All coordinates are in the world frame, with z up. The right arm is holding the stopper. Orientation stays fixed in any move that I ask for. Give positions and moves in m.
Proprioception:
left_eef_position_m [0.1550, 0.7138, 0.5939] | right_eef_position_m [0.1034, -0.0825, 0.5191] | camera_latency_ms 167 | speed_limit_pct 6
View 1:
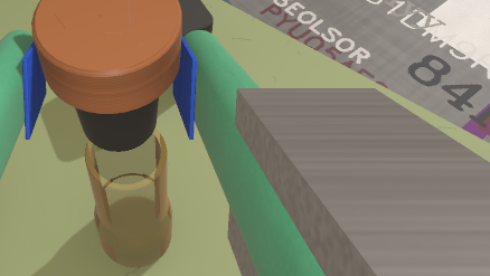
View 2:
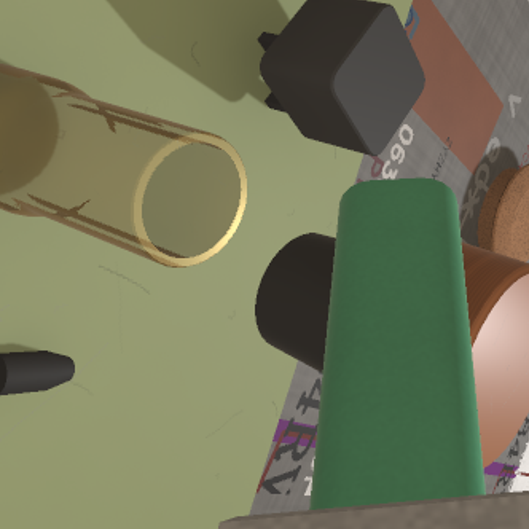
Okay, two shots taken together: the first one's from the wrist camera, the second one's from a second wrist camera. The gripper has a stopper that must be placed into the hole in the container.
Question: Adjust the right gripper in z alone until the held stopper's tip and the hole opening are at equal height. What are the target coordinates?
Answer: [0.1034, -0.0825, 0.4770]
